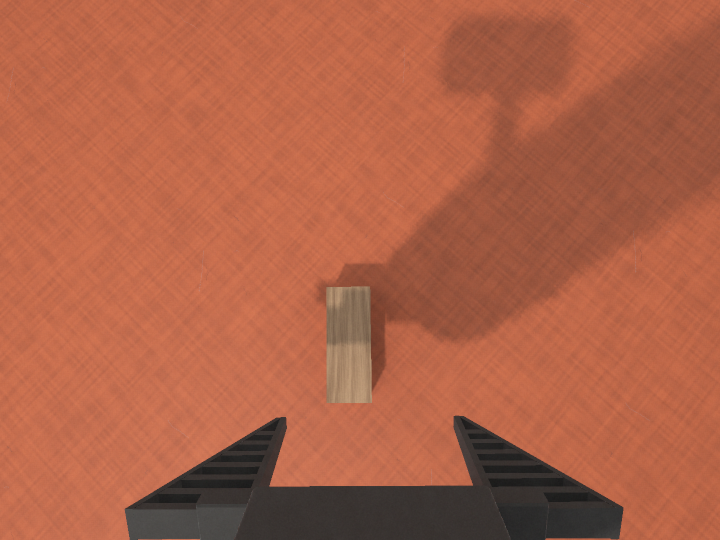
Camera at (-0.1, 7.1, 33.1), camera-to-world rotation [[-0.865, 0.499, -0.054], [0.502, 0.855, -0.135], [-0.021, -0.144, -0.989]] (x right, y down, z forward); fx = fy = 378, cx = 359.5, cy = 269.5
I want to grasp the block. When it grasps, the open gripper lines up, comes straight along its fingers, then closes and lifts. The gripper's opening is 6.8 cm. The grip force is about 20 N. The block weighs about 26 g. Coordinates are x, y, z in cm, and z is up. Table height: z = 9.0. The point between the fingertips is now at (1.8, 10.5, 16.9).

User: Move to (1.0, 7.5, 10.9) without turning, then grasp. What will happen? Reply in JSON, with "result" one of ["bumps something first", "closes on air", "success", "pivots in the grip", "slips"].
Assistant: {"result": "success"}

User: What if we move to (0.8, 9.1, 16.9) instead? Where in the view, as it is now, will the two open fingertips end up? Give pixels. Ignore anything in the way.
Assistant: (292, 380) and (456, 379)

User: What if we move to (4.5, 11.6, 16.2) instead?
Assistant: (248, 475) and (410, 474)

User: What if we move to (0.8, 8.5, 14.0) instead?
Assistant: (297, 361) and (435, 359)

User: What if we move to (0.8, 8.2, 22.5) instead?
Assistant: (233, 379) and (485, 376)

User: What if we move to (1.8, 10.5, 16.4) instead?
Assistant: (289, 419) and (450, 418)

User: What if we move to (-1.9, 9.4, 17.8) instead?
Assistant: (350, 353) and (523, 351)

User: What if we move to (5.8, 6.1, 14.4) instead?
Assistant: (182, 369) and (321, 368)

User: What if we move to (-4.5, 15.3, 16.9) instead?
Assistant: (480, 449) and (652, 448)
